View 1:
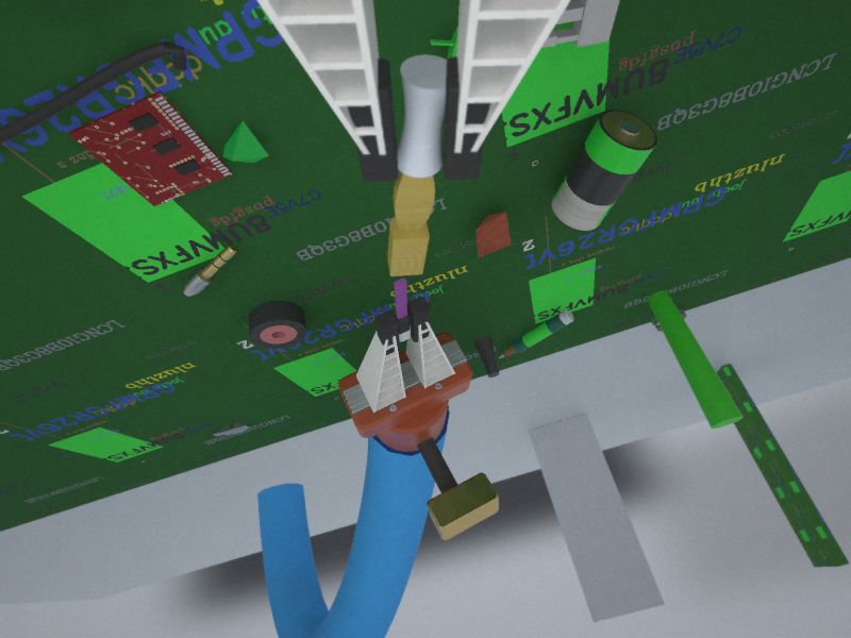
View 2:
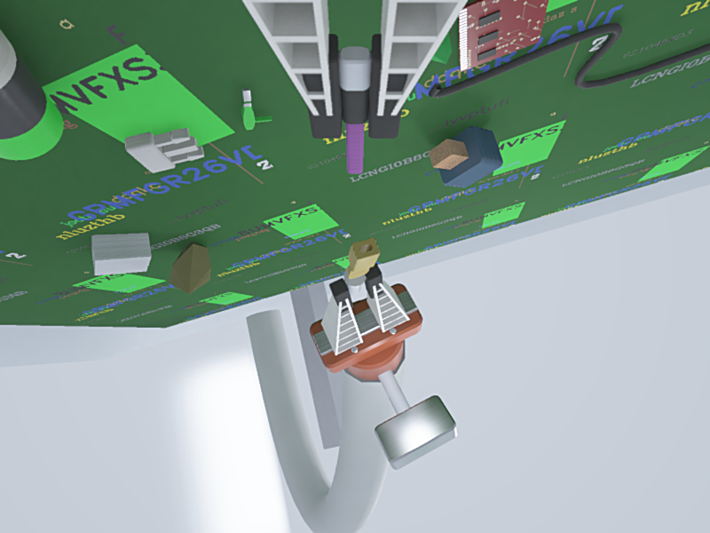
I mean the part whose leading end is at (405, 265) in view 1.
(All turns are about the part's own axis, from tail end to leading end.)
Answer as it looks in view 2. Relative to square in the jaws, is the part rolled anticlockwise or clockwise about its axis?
clockwise
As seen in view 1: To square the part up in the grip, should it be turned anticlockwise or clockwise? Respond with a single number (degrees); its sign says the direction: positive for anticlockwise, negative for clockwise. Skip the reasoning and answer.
-8
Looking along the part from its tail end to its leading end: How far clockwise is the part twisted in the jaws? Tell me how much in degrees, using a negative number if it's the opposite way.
-8
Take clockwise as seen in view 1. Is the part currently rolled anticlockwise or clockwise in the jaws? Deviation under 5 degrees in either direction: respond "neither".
anticlockwise
